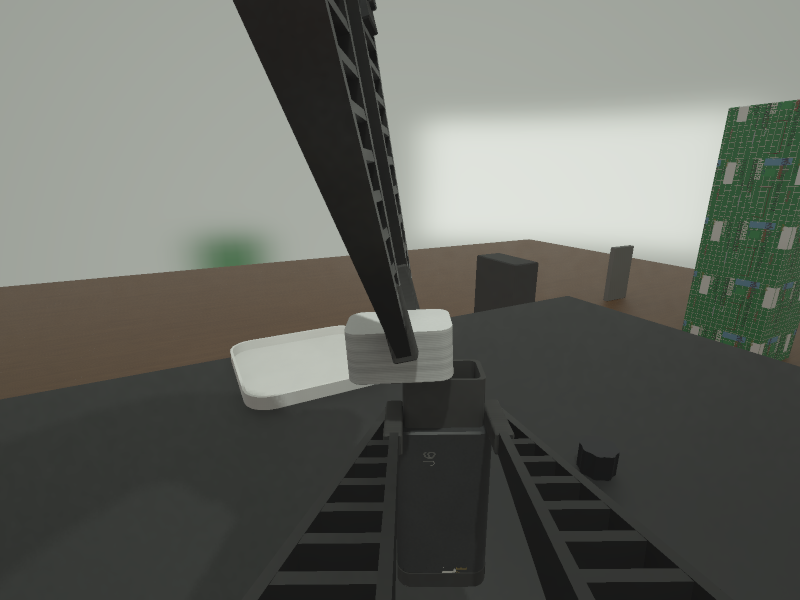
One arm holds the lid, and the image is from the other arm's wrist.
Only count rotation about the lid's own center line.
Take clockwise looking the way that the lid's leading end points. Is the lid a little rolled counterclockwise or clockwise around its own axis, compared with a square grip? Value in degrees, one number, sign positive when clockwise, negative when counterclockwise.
-5

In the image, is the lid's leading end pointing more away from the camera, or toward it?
Away
